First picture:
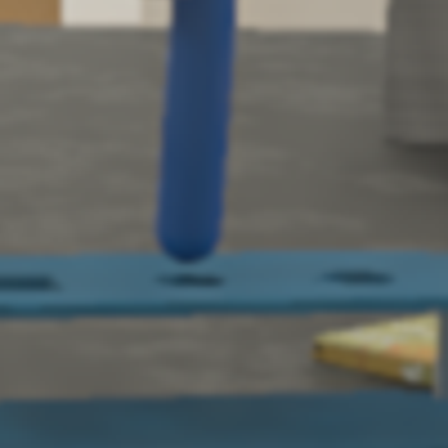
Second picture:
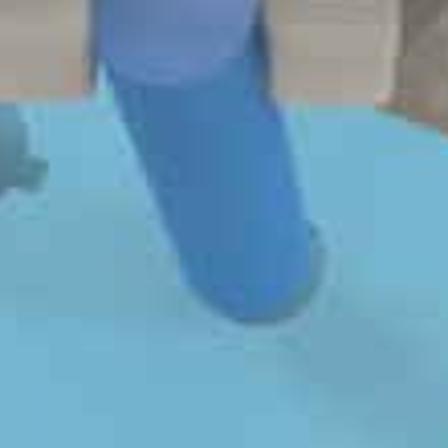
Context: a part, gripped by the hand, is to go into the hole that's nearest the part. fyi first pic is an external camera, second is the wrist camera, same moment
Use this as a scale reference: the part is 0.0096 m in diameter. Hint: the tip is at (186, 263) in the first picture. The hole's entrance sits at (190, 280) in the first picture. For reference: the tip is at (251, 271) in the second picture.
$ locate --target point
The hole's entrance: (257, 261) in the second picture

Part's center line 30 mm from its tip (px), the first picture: (200, 52)
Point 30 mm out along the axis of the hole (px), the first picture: (195, 69)
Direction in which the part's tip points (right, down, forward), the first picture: [-0.07, 1.00, 0.02]
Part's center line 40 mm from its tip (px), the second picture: (187, 59)
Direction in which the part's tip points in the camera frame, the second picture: [0.10, 0.27, 0.96]
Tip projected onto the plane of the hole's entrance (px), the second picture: (253, 280)
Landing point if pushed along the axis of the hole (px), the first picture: (185, 278)

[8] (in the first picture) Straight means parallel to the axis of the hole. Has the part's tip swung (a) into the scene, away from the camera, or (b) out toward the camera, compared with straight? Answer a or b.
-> b

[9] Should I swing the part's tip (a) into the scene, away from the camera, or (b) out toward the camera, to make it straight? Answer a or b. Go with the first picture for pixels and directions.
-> a

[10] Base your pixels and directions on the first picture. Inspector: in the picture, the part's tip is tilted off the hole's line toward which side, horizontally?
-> Left

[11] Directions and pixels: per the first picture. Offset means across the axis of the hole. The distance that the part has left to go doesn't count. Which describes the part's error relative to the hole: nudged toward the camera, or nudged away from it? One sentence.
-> It's nudged away from the camera.
